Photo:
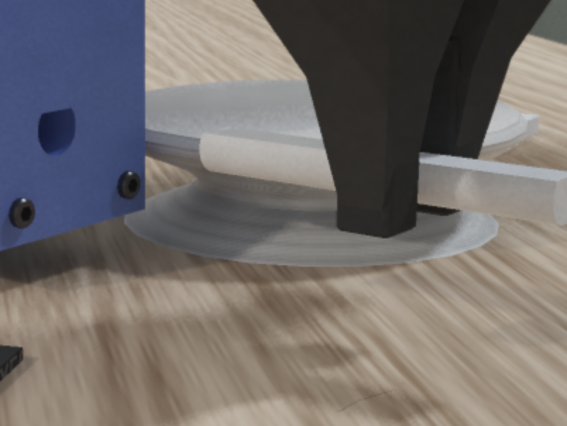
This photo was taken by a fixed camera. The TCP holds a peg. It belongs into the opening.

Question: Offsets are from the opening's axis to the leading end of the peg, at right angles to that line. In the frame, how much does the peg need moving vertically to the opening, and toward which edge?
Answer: 0.9 mm, toward the bottom edge
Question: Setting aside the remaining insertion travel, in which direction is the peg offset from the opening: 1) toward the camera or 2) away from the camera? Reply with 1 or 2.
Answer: 2
